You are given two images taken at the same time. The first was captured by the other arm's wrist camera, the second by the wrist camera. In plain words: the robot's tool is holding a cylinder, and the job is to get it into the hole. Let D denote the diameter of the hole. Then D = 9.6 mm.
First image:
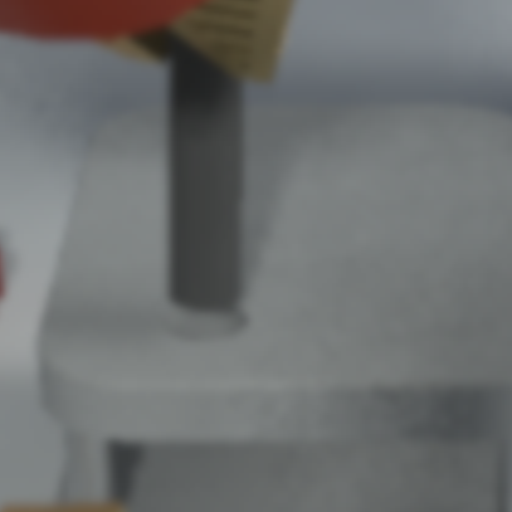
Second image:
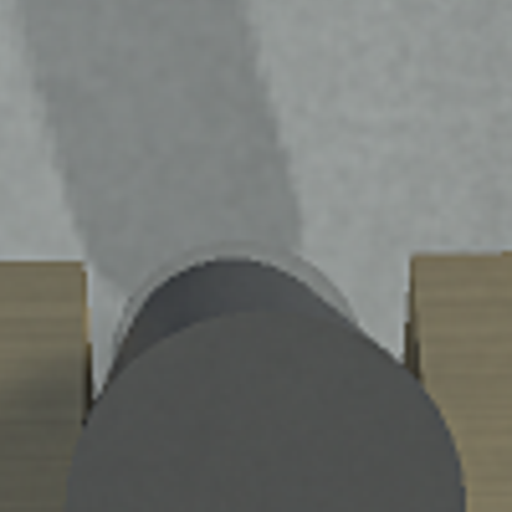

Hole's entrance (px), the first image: (205, 321)
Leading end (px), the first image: (203, 296)
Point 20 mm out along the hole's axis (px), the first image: (196, 152)
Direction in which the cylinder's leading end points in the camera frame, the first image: [-0.07, 0.86, 0.51]
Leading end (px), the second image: (232, 370)
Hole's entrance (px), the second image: (237, 369)
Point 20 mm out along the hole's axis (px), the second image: (226, 443)
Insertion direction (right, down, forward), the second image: [0.03, -0.11, 0.99]
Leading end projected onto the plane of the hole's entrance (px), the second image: (234, 361)
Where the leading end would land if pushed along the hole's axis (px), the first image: (205, 319)
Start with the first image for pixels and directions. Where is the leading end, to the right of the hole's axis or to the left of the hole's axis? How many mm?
0.0 mm
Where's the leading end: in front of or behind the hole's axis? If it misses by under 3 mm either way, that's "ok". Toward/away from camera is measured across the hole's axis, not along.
ok
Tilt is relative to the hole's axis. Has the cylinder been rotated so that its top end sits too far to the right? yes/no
yes
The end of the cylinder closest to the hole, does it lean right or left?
It leans left.
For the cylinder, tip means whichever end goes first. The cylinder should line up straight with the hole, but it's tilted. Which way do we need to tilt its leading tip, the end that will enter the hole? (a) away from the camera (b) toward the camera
a
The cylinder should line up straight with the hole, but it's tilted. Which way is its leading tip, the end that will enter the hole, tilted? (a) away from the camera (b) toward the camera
b
